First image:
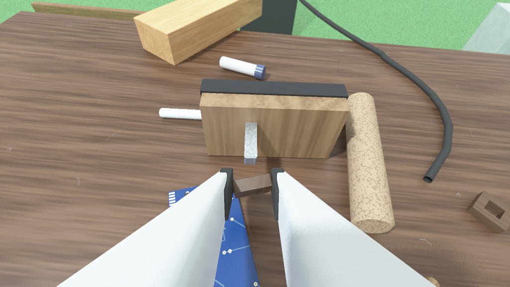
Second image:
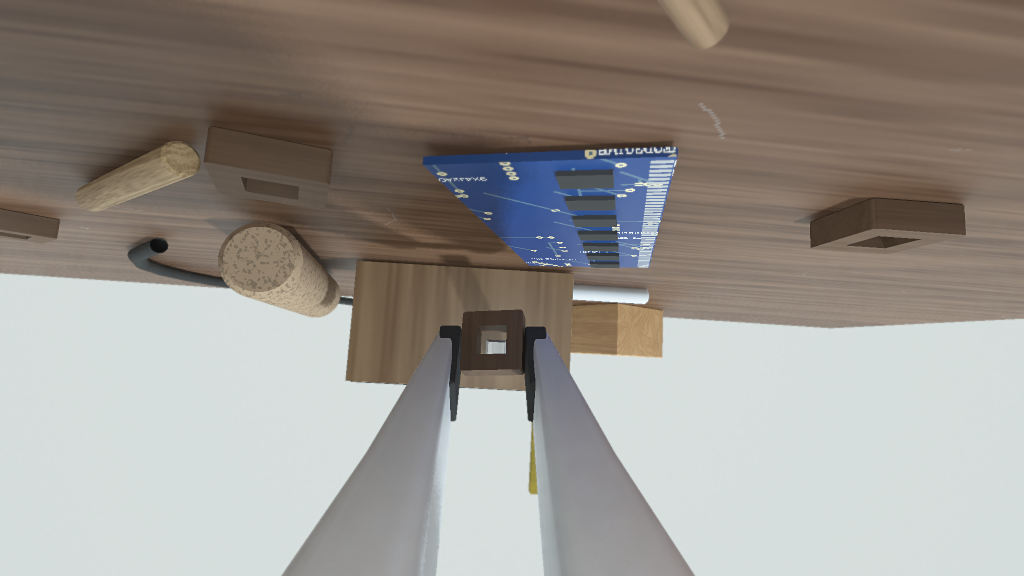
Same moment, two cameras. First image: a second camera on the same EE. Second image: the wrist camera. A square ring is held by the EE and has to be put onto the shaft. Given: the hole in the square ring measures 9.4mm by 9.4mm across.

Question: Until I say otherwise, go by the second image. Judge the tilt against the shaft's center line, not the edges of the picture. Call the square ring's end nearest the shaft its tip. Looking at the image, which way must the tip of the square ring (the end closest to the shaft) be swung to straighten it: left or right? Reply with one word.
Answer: left

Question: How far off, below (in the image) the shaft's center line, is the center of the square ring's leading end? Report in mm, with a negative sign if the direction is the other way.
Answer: -1

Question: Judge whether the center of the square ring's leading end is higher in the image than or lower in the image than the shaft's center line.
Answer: Higher

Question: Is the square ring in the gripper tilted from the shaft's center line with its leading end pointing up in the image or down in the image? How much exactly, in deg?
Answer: 19.0° down

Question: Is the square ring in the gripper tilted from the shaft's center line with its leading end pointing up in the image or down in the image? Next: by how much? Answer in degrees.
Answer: 19.0° down
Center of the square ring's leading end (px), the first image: (250, 180)
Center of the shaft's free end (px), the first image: (250, 161)
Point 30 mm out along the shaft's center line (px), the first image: (249, 212)
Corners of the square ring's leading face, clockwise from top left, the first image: (231, 180), (270, 172), (267, 180), (233, 187)
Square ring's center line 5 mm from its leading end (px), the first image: (252, 189)
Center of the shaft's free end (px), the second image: (495, 350)
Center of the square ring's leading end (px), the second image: (495, 346)
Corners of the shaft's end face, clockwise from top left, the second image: (488, 341), (504, 342), (503, 358), (487, 357)
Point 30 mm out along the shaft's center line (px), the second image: (496, 350)
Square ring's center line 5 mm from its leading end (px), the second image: (492, 340)
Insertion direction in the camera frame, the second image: [-0.04, 0.12, 0.99]
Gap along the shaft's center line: 12 mm
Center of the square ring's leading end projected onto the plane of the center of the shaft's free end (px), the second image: (495, 346)
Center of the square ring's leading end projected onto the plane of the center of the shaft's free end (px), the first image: (251, 162)

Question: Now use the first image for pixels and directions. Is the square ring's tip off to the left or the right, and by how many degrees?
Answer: The left, 11.8°

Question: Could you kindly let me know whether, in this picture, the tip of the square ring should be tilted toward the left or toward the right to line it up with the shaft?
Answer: The tip should be tilted toward the right.
